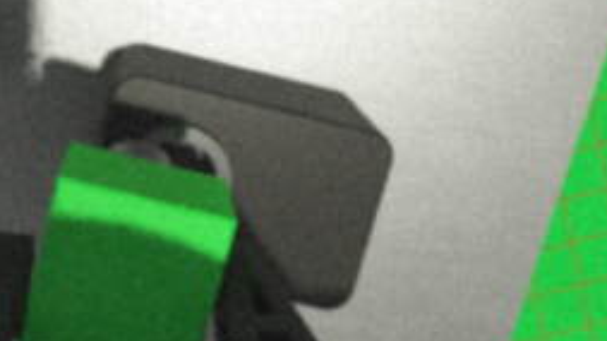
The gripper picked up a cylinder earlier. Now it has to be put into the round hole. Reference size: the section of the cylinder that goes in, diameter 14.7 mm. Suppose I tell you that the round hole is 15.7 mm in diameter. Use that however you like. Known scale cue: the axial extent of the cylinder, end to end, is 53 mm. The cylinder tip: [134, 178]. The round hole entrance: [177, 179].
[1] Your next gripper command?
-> Shift the cylinder 8.1 mm right and 3.3 mm away from the camera. Then slide it straight in.
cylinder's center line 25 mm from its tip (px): [131, 219]
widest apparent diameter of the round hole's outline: 80 px
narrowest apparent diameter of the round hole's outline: 77 px
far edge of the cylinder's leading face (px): [136, 216]
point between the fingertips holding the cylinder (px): [123, 249]
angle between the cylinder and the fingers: 20°
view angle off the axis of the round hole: 17°
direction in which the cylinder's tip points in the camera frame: [0.01, -0.15, 0.99]
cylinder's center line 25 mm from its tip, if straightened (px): [133, 224]
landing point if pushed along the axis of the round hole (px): [135, 164]
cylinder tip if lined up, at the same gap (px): [179, 193]
